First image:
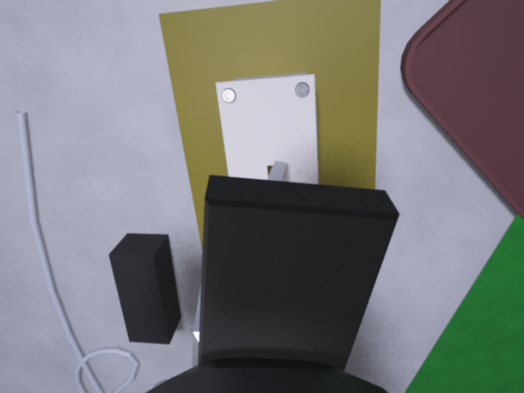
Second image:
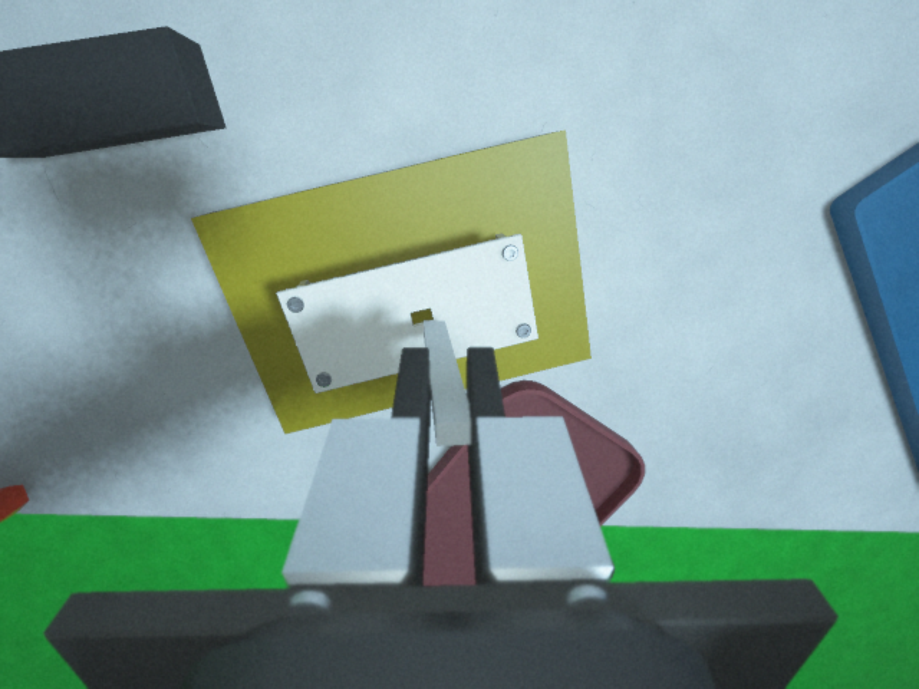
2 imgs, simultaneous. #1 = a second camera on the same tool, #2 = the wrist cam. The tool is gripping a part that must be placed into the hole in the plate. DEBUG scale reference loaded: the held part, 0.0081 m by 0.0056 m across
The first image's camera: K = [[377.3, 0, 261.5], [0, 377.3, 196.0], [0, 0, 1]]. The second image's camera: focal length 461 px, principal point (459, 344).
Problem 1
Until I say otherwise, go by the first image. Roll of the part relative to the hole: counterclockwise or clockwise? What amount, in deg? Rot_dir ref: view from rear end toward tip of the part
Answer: clockwise, 13 degrees
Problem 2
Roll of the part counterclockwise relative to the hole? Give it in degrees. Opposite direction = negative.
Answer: -13
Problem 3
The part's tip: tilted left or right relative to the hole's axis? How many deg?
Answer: right, 3 degrees
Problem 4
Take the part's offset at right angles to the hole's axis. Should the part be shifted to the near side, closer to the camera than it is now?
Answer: No
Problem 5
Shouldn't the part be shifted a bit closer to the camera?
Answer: No
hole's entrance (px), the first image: (273, 173)
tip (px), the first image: (279, 170)
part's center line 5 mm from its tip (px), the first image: (278, 173)
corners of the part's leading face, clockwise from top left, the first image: (275, 160), (287, 162), (284, 179), (272, 177)
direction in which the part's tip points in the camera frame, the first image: [0.17, -0.41, 0.90]
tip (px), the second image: (434, 327)
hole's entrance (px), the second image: (422, 317)
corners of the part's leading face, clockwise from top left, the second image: (423, 321), (444, 320), (444, 334), (423, 335)
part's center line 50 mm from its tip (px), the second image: (444, 379)
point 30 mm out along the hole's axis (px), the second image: (425, 346)
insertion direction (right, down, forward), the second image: [-0.11, -0.37, 0.92]
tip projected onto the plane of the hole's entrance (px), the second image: (433, 323)
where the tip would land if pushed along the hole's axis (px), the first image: (280, 166)
